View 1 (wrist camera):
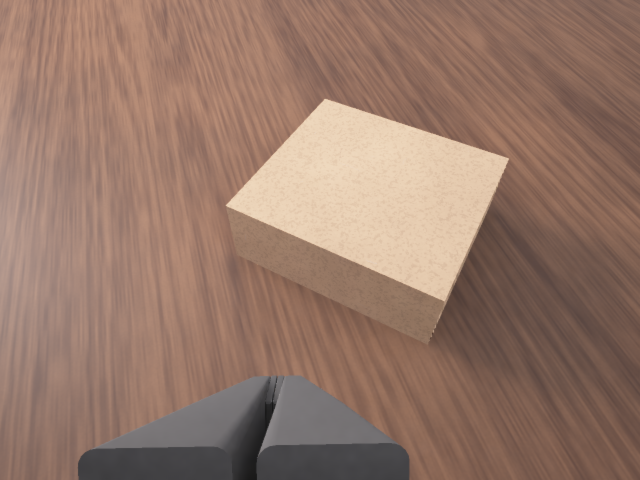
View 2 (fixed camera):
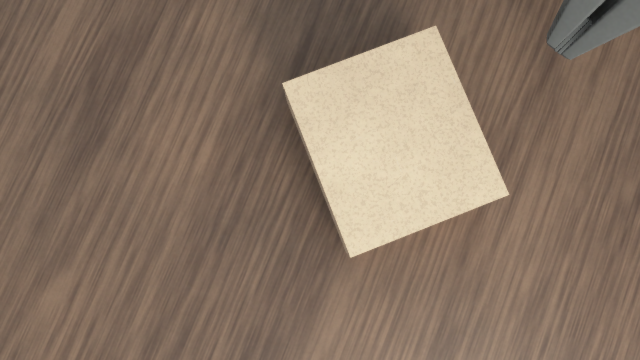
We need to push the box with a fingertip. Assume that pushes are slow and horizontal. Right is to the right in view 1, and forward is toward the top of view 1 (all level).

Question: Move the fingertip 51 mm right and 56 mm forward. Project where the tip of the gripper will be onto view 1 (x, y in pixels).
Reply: (445, 235)

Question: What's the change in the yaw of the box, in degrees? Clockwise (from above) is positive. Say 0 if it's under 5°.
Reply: -30

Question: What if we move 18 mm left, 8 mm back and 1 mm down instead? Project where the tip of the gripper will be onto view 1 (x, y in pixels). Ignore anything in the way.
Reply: (202, 441)

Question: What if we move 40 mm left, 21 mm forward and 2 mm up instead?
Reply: (136, 326)

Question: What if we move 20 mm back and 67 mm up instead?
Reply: (227, 374)

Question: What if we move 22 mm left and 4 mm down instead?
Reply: (194, 410)
